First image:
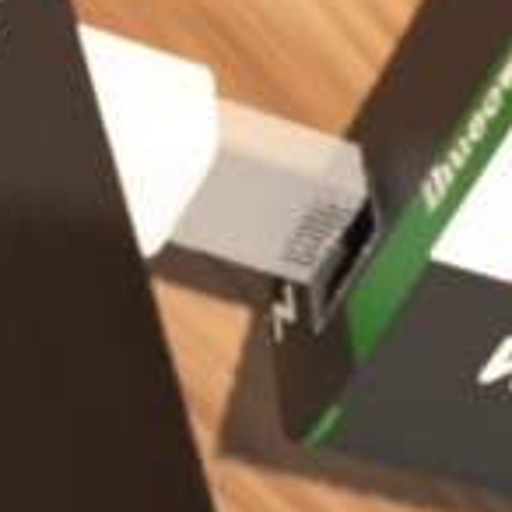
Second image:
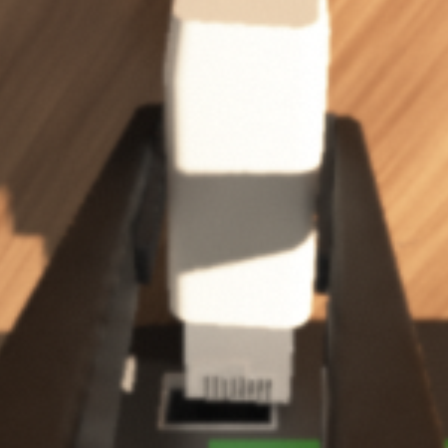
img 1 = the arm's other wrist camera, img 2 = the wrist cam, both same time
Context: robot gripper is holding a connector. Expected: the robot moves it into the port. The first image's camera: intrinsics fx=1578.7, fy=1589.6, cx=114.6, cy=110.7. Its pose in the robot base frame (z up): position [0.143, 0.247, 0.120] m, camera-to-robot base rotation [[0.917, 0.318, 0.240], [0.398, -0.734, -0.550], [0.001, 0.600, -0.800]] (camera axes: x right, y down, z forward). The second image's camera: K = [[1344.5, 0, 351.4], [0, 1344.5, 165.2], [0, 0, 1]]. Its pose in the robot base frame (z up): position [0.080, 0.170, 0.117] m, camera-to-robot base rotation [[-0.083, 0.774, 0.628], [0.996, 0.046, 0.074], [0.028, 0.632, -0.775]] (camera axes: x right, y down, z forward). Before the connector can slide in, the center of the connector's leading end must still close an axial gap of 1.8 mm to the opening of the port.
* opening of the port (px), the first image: (342, 252)
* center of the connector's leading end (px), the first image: (333, 215)
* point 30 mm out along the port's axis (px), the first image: (27, 160)
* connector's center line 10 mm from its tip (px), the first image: (233, 182)
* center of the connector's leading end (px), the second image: (239, 379)
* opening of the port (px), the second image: (218, 401)
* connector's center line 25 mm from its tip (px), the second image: (243, 217)
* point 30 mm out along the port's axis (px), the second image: (209, 203)
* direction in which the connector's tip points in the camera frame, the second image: [-0.07, 0.77, 0.63]
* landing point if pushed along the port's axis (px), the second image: (240, 389)
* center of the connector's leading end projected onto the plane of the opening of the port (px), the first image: (351, 221)
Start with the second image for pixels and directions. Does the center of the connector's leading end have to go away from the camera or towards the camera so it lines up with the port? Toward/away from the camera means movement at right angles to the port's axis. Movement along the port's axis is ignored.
towards
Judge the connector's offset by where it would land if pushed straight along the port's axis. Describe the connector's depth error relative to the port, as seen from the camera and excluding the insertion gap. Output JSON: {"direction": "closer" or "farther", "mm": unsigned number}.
{"direction": "farther", "mm": 1.5}
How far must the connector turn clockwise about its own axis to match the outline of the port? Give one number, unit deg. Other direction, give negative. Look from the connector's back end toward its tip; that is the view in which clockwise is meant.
-2
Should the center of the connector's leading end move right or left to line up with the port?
left
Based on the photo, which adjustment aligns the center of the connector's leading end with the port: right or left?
left
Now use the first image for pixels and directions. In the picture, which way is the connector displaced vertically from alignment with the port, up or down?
Up
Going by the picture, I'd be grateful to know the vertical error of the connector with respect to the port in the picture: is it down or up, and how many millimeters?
Up, 2.9 mm
